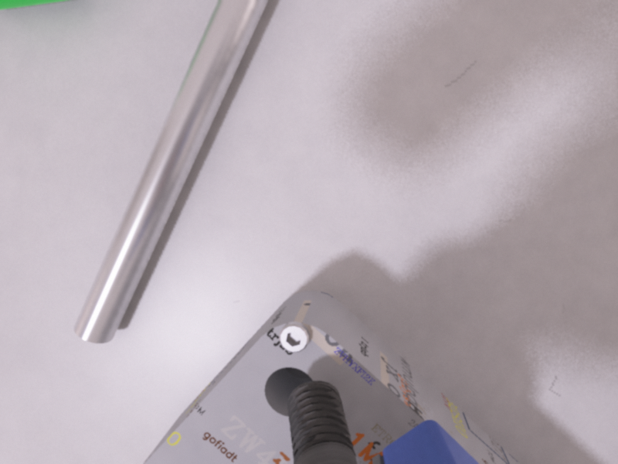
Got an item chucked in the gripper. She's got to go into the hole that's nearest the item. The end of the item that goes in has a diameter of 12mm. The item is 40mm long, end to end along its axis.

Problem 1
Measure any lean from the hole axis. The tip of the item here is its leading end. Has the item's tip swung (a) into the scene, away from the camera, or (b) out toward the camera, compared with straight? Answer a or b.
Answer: b

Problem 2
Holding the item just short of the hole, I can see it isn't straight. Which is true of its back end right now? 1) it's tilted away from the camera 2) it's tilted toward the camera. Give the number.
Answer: 1

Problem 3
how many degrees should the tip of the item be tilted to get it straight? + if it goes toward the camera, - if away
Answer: -11.5°

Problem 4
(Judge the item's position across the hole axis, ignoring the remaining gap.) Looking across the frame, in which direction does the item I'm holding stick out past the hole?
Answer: To the right.

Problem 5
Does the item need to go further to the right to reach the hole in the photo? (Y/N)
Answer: N

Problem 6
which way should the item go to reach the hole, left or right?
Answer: left

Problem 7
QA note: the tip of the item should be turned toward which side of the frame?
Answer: Right

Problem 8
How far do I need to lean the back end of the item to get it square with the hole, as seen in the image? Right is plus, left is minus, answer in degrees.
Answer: -18.4°

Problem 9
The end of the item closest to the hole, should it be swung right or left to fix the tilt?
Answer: It should be swung right.

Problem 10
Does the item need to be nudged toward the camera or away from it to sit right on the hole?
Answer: Away from it
